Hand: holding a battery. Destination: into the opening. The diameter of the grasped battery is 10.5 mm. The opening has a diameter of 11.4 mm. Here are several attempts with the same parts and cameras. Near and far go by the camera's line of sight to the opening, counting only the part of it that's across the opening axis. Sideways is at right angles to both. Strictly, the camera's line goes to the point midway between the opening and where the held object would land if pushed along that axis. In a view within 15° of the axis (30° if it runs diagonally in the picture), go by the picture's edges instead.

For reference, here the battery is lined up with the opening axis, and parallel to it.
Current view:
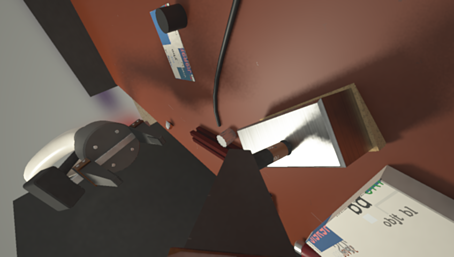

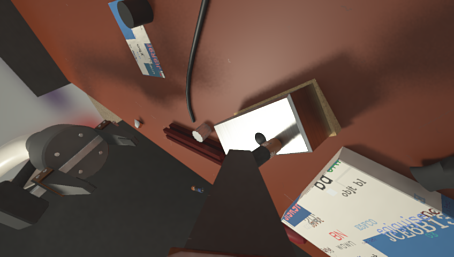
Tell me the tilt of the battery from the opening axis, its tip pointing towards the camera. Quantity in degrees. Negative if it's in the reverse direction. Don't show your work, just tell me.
0
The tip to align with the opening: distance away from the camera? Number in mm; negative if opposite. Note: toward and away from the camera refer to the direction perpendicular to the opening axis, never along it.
9.4
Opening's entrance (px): x=260, y=139

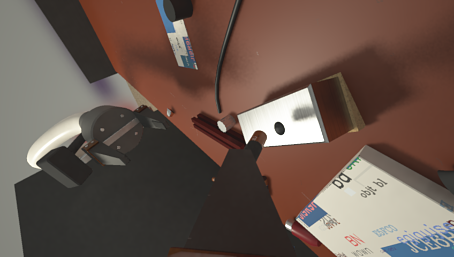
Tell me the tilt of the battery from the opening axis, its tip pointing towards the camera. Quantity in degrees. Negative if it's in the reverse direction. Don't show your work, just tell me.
-22
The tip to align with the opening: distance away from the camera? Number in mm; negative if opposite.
0.0
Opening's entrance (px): x=279, y=128

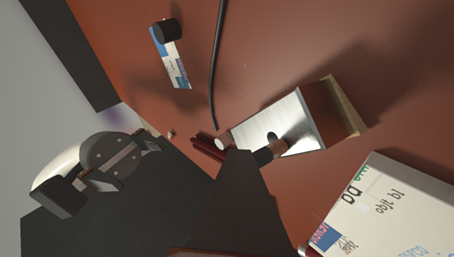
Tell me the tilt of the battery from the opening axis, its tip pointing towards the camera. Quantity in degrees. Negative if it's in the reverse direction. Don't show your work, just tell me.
2
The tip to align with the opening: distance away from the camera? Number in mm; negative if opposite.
7.1
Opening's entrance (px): x=272, y=139

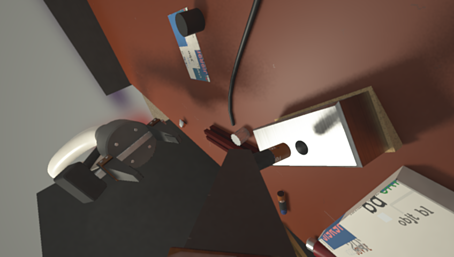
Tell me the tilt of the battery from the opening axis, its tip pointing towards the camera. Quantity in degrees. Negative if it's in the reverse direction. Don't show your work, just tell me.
3
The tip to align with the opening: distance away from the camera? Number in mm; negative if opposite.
4.2
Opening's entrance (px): x=301, y=147
